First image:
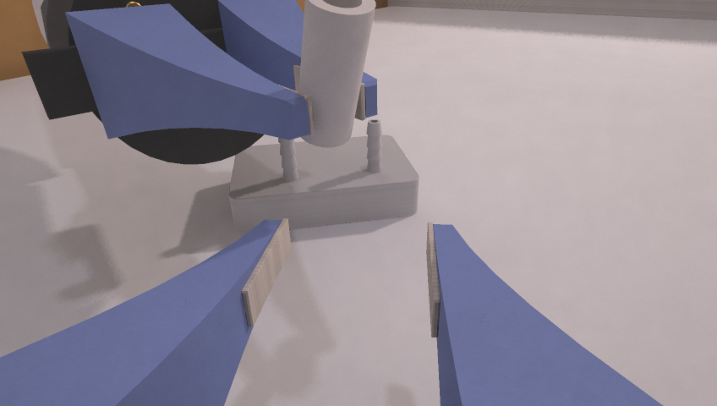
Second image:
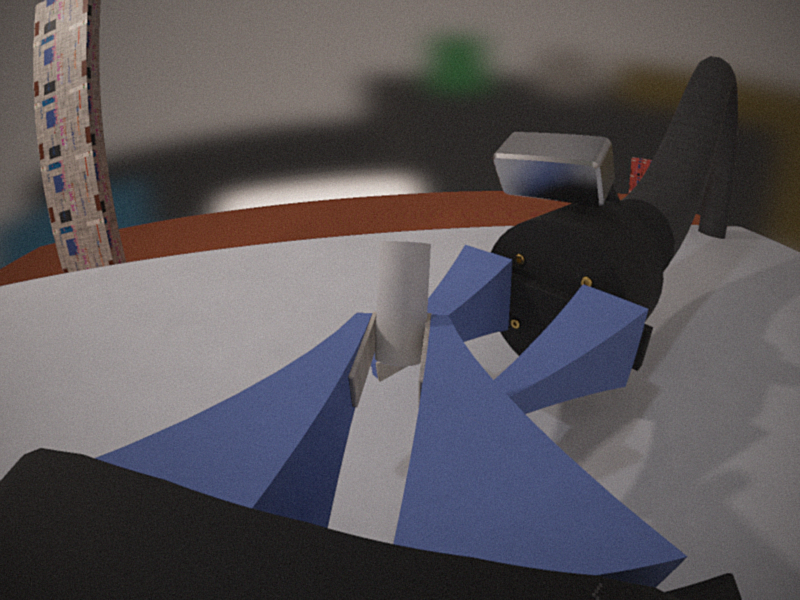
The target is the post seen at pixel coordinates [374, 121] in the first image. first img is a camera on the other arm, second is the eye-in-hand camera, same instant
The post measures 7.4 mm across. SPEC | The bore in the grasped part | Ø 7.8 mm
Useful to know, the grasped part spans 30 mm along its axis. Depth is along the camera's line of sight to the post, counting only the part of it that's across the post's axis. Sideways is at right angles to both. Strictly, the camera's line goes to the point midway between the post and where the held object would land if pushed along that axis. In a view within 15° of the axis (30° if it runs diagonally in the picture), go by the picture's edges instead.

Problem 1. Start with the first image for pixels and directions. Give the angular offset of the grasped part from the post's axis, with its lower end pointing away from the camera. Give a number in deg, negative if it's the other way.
17.1
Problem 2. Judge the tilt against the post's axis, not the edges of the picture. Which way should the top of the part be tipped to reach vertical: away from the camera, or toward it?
away
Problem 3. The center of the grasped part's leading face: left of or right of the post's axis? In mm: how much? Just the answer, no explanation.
15.5 mm left
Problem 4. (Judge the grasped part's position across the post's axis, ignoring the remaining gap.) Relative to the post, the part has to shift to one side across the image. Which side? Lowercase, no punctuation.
right
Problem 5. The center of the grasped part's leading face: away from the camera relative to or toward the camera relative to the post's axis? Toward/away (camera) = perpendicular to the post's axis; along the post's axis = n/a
Toward
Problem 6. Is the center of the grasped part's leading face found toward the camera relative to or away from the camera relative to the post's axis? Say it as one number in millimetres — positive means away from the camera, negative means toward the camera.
-92.9
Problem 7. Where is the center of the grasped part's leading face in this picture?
(324, 130)
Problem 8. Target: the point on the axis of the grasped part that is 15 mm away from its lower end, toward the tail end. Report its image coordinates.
(331, 72)
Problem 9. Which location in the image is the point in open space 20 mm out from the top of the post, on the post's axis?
(374, 76)
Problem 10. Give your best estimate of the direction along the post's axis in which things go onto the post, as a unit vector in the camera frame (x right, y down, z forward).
[0.03, 0.86, 0.51]
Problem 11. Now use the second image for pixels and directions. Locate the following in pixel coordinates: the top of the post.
(109, 561)
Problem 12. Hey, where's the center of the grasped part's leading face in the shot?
(399, 359)
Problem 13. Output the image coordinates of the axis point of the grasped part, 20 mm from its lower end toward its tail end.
(403, 282)
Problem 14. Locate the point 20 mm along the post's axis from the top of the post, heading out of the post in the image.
(68, 517)
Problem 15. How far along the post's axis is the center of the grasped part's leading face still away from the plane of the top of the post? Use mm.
30.5 mm
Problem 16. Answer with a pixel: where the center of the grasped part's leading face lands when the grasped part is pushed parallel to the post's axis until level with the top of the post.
(402, 441)
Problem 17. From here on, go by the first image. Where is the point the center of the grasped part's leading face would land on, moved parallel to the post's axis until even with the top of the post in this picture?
(331, 238)
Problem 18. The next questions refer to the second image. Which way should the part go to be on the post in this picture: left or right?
left
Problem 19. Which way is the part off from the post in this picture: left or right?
right
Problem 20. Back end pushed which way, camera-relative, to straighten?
Toward the camera.
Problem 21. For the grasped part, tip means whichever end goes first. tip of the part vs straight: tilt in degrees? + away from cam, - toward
-13.3°
